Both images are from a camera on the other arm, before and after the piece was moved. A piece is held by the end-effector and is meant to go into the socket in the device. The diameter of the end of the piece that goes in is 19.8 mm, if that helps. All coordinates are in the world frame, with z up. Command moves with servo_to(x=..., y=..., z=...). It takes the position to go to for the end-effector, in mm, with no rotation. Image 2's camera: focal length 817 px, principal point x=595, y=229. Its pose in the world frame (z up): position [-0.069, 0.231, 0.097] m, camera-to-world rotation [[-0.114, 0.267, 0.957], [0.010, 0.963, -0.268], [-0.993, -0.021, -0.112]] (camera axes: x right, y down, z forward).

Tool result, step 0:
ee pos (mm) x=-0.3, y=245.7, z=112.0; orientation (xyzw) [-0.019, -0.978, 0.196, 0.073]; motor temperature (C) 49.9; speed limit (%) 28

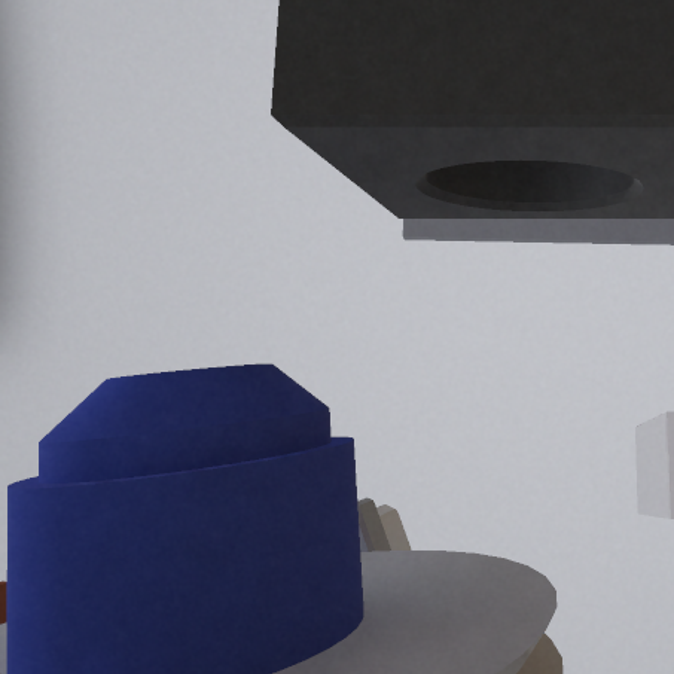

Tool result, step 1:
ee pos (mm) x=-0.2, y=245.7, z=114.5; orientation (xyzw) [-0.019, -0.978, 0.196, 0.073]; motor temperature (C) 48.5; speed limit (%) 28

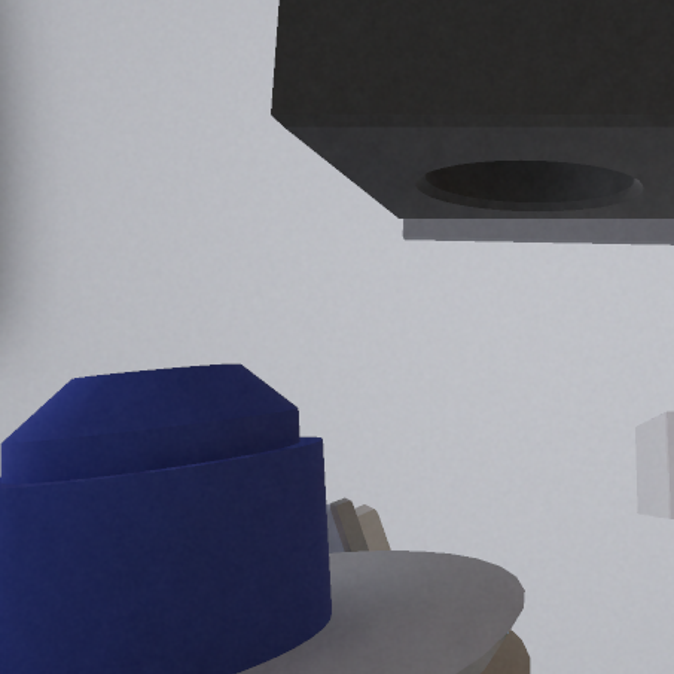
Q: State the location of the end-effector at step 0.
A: x=-0.3, y=245.7, z=112.0

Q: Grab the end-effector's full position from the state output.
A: x=-0.2, y=245.7, z=114.5
